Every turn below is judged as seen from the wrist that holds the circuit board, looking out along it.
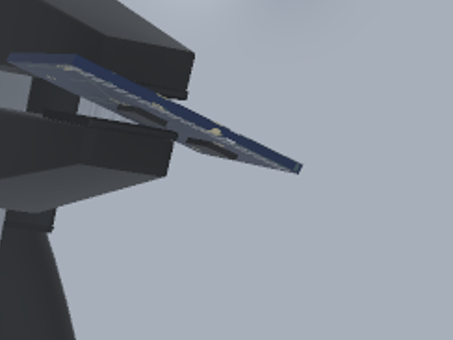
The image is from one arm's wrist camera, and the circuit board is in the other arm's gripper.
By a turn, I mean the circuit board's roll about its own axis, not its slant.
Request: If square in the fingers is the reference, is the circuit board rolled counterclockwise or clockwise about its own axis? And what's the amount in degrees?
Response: Counterclockwise, 14.0 deg
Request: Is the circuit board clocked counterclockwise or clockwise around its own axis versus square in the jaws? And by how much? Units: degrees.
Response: Counterclockwise, 14.0 deg
